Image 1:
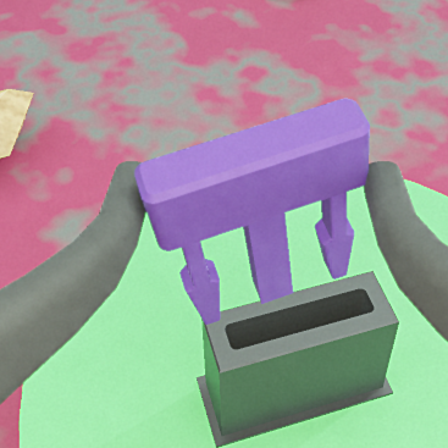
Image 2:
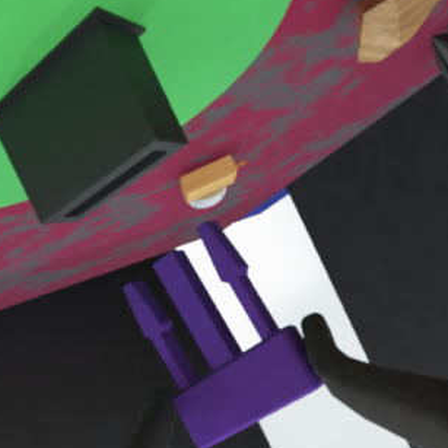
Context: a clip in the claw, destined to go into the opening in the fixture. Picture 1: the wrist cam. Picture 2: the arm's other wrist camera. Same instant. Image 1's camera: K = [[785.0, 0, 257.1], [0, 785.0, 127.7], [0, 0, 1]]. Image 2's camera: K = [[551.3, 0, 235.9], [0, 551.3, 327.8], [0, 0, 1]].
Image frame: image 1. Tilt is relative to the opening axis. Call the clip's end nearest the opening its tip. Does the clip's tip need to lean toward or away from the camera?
It needs to lean toward the camera.
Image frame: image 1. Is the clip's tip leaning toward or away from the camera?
It's leaning away from the camera.
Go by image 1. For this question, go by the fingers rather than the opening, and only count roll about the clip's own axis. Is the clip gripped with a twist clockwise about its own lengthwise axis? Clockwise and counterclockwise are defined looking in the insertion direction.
no
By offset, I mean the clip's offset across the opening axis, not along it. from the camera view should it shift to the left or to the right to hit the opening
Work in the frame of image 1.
to the right
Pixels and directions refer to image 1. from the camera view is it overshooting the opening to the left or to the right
to the left
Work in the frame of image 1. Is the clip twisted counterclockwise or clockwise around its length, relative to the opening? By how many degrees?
counterclockwise, 1°
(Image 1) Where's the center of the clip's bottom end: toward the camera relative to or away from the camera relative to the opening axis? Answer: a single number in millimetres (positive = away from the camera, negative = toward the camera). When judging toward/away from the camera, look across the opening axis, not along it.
-9.2
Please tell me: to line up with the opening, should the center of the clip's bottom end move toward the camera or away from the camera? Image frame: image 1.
away
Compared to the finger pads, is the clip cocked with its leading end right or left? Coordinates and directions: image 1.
right
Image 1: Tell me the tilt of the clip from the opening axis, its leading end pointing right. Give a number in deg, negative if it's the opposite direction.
+5
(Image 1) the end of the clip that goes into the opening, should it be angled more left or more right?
left
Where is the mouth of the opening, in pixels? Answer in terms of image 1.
[300, 318]
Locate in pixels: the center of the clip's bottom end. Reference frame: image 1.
[272, 288]
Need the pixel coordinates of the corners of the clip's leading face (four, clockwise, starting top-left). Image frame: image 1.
[197, 301], [337, 252], [348, 274], [205, 325]
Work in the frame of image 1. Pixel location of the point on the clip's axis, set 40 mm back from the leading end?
[255, 166]
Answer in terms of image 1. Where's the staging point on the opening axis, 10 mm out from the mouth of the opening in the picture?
[302, 293]
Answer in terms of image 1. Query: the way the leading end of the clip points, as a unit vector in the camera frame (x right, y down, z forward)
[0.08, 0.65, 0.76]
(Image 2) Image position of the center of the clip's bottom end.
[167, 256]
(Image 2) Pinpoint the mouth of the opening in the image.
[113, 185]
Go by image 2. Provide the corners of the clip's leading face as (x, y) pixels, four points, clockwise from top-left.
[121, 289], [204, 220], [217, 220], [135, 286]
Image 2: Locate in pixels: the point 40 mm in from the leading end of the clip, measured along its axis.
[249, 398]
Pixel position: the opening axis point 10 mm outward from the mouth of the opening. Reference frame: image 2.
[130, 220]
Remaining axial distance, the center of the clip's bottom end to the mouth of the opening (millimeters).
24.2 mm
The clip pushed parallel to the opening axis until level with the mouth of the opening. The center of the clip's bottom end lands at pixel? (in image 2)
[124, 166]
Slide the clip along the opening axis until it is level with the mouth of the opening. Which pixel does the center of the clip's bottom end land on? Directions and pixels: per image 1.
[269, 351]
